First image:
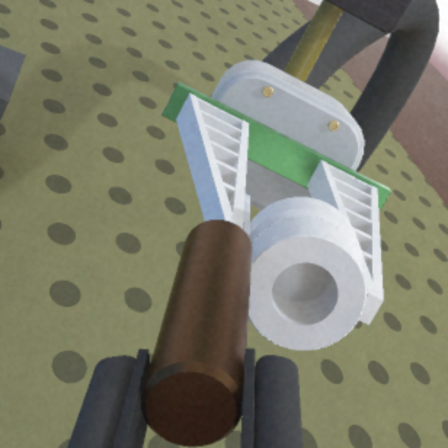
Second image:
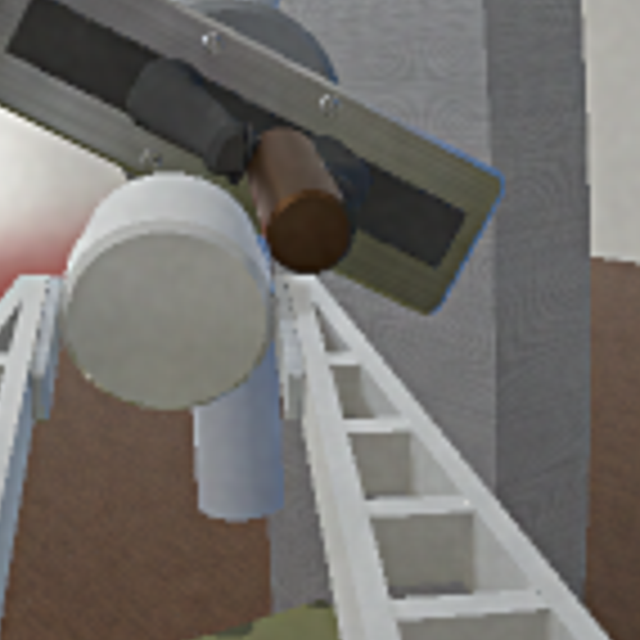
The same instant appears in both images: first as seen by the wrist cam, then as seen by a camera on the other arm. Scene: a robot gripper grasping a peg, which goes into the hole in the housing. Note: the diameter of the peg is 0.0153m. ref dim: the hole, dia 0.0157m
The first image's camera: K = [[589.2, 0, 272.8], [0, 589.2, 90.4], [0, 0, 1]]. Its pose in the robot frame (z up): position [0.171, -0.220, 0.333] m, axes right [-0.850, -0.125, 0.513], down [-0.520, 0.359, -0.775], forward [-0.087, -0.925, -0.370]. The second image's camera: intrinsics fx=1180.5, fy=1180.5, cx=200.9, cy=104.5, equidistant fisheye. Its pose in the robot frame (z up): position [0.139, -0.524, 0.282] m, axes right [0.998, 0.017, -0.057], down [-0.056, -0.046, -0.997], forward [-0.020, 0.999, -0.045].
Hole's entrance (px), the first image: (304, 294)
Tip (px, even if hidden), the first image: (218, 248)
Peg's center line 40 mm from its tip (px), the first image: (196, 376)
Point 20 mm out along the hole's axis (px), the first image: (311, 343)
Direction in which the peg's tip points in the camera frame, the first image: [0.00, -0.25, 0.97]
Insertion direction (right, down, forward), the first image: [-0.01, -0.15, 0.99]
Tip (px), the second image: (311, 234)
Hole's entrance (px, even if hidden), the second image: (170, 254)
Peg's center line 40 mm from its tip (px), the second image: (285, 172)
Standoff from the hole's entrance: 3.6 mm
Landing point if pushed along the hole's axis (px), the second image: (312, 243)
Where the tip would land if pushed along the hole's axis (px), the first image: (219, 242)
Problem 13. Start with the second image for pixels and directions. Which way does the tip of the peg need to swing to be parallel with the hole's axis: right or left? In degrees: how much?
Left, 2.9 deg
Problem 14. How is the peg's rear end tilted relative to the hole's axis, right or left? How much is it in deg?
Left, 2.9 deg
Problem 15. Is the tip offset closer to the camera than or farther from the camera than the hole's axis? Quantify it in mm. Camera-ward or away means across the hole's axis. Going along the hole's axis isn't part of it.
Closer, 0.2 mm
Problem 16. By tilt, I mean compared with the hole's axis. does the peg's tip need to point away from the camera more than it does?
yes
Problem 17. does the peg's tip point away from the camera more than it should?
no
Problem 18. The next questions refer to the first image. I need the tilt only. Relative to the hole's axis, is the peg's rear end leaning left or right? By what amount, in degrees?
Left, 0.3 deg
